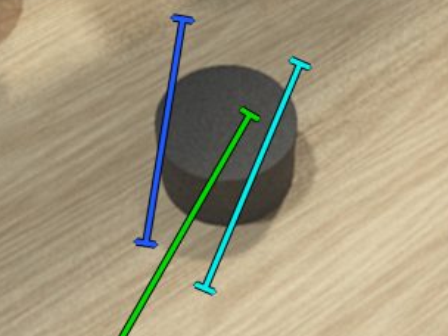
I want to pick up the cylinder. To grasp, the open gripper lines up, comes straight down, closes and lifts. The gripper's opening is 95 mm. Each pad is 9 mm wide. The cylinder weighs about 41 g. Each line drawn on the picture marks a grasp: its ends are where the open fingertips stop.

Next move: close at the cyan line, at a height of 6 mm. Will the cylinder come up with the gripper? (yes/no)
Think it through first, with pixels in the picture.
Open fingertips: [204, 288] and [300, 63]
Way in: clear.
The fingers overlap it by 22 mm from their tips.
Width at the pads: 44 mm
Once gripped, the pads press on it about 10° from head-on.
Weight: about 41 g
Center of mass: [226, 145], 10 mm horizontally from the middle of where it's gripped
The pads can hold that.
Answer: yes
